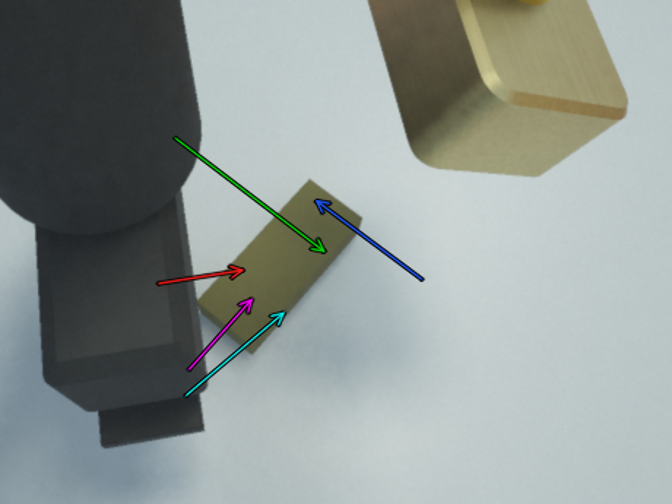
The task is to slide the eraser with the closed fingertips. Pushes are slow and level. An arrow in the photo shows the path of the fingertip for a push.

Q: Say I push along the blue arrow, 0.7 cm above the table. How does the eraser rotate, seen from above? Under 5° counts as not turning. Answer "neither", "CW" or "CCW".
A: CCW
